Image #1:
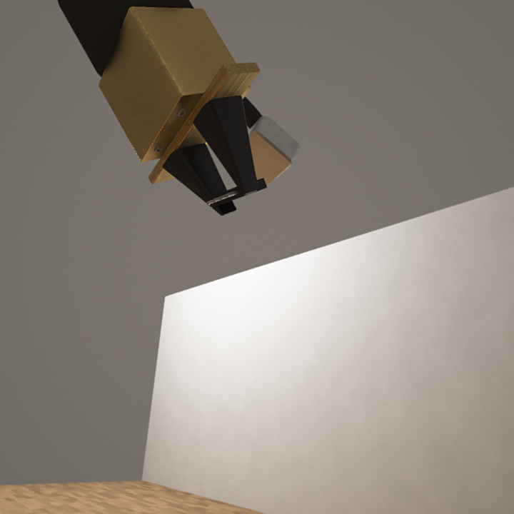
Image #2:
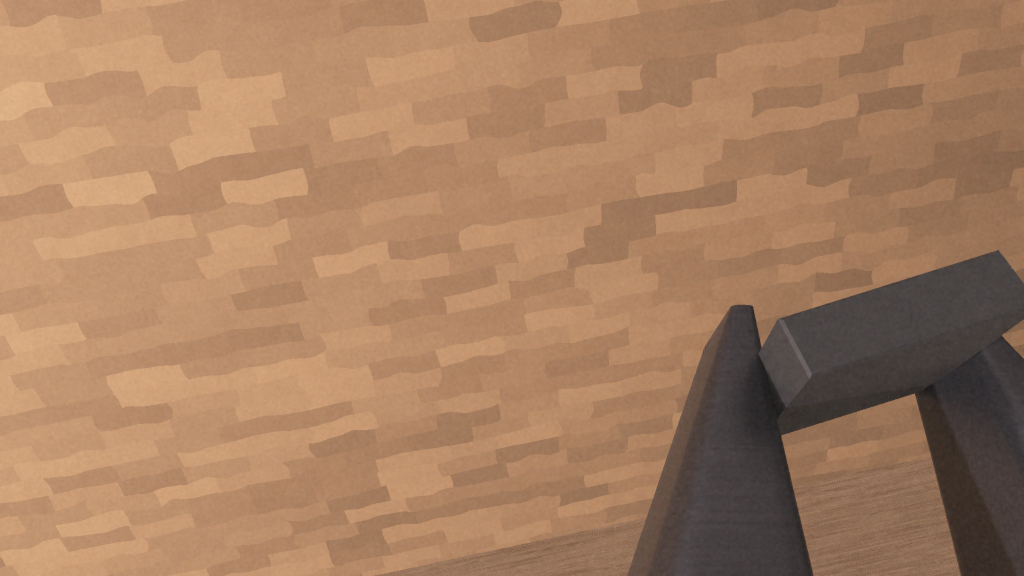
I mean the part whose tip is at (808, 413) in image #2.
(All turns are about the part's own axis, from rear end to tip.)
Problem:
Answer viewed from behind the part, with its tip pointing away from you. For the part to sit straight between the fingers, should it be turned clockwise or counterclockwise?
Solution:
clockwise
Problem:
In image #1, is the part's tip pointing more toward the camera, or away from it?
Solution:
toward
